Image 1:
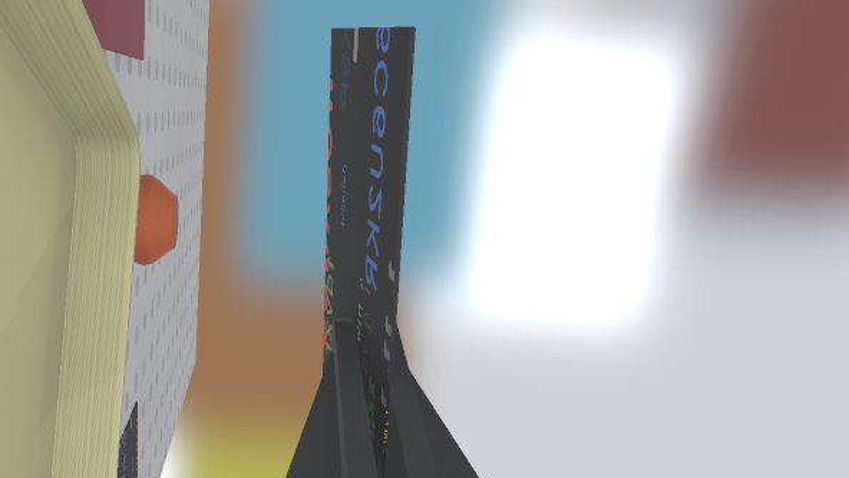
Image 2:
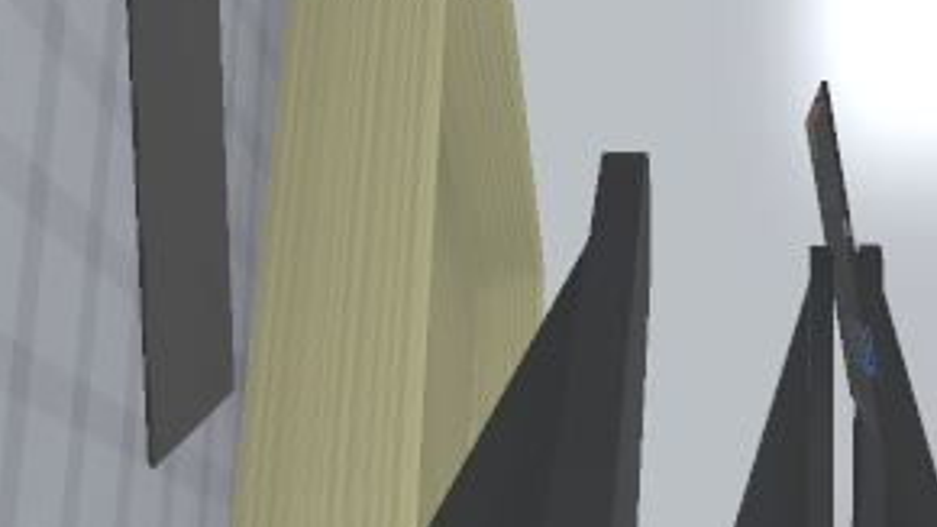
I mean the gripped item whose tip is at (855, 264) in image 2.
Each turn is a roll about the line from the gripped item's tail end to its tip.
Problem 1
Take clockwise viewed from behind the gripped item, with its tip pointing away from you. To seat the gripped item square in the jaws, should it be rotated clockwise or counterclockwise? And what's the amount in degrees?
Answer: 9° counterclockwise
